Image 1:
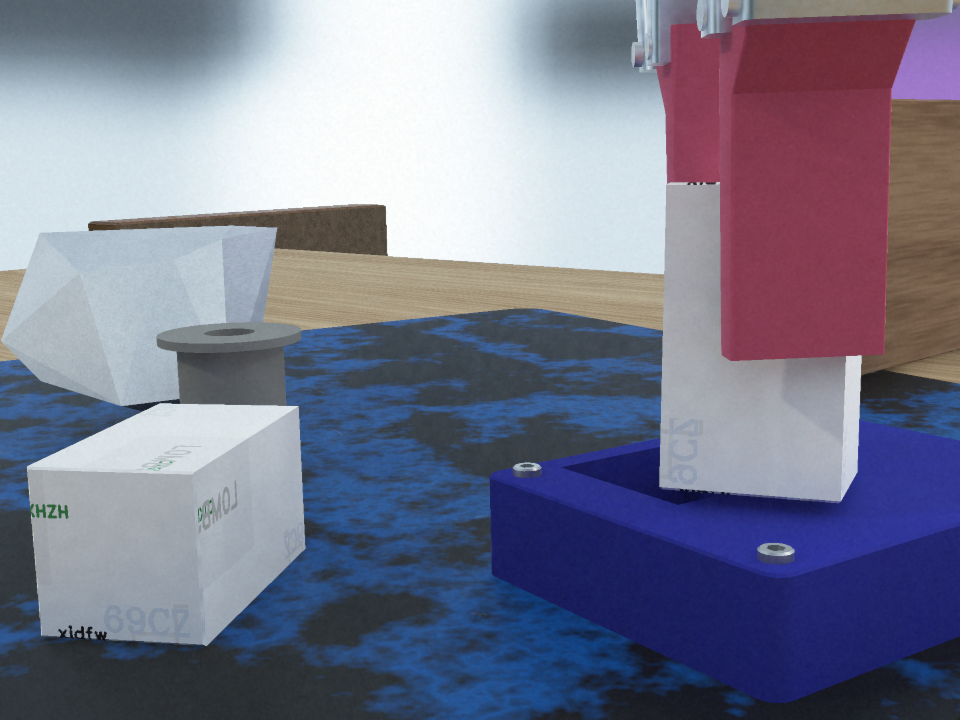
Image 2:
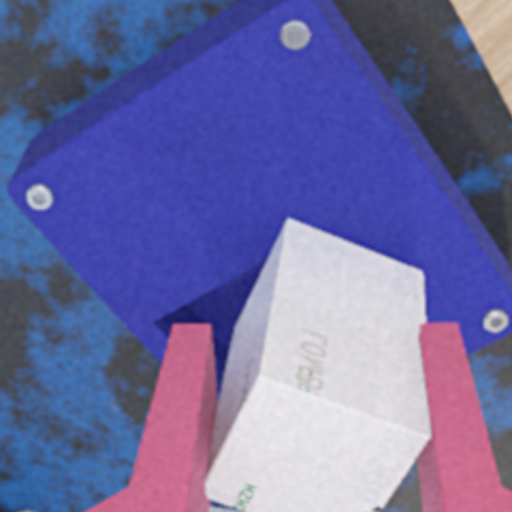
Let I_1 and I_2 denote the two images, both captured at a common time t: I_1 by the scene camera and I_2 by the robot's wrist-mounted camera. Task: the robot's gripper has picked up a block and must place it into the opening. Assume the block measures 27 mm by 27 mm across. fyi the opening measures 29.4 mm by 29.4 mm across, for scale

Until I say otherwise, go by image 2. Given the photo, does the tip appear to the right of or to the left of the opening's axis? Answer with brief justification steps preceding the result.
Tip at [326, 300], opening at [257, 339]
Gap along the axis ≈ 1.4 mm
Pushed straight in, it lands at [326, 295]
Its miss has a component of 69.1 px to the right
Scale that way ≈ 5.19 px/mm
Offset = 69.1 / 5.19 = 13.3 mm
Answer: Right
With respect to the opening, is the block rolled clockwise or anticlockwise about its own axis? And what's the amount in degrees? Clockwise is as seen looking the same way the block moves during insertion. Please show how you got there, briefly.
Across its tip, its midline runs from [260, 274] to [391, 325]
Matched to the opening, that would run from [287, 247] to [364, 349]
So it's rolled about 34° anticlockwise
Answer: 34 degrees anticlockwise
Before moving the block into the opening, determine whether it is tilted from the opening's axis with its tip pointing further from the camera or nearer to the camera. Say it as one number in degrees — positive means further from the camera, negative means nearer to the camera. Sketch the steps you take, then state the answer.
If it were straight, the block would be seen about 36° from end-on
It's seen about 34° from end-on
Its tail end leans 36 - 34 = 2° nearer to the camera, so its tip points further from the camera
Answer: 2
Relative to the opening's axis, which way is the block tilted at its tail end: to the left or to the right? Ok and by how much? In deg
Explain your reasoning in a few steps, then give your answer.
Tip at [326, 300]
30 mm back along its center line: [317, 400]
If it were straight, that would be at [332, 405]
The difference has a component of 15.7 px to the left
At about 6.08 px/mm, that's 15.7 / 6.08 = 2.6 mm
Its tail end leans asin(2.6 / 30) = 5° that way, so its tip points to the right
Answer: 5 degrees left
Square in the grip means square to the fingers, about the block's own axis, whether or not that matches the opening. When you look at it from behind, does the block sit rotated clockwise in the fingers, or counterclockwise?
clockwise
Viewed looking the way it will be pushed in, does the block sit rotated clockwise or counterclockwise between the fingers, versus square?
clockwise
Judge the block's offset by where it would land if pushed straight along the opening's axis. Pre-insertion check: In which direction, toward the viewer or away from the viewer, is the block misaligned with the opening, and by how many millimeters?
Toward the viewer, 10.5 mm
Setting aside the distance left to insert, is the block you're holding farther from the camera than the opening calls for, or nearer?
Nearer
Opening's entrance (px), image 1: [681, 470]
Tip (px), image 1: [761, 481]
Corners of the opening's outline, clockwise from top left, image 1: [560, 467], [684, 441], [807, 473], [678, 504]
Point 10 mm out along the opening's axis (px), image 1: [681, 413]
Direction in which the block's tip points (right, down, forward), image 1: [-0.01, 1.00, 0.09]
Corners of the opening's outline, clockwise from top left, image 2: [152, 322], [277, 252], [361, 355], [240, 416]
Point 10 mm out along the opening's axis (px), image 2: [256, 372]
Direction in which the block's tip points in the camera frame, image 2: [0.06, -0.41, 0.91]
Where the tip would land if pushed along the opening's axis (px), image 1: [761, 490]
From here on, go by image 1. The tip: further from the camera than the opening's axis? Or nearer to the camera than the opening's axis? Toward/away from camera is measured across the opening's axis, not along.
Nearer
